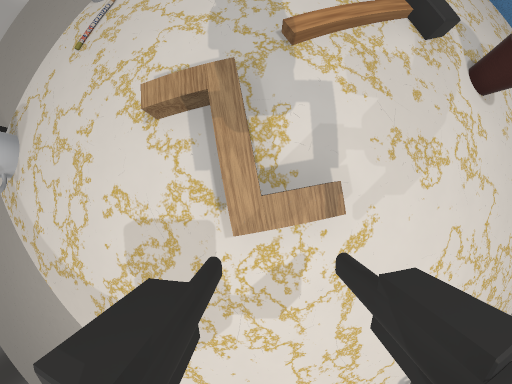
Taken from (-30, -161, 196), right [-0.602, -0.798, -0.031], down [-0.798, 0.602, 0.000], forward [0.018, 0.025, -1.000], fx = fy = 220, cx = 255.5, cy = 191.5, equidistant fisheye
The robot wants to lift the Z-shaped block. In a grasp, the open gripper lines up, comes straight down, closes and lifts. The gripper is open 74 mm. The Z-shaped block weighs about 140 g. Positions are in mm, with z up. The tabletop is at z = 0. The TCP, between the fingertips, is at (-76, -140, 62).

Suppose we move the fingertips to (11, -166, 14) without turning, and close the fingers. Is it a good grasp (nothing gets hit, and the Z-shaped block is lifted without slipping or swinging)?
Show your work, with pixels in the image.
Open fingertips: (196, 151) and (282, 148)
Their height above the table: 14 mm
Way in: clear.
The fingers overlap it by 20 mm from their tips.
Width at the pads: 27 mm
Once gripped, the pads press on it about 10° from head-on.
Weight: about 140 g
Center of mass: (235, 143), 6 mm horizontally from the middle of where it's gripped
The pads can hold that.
Answer: Yes.

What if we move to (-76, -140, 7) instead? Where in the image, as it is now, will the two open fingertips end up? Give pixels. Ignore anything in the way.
(233, 247) and (316, 245)

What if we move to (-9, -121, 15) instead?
(170, 200) and (254, 199)

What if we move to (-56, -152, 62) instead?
(218, 235) and (334, 231)

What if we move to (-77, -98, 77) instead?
(170, 309) and (287, 314)
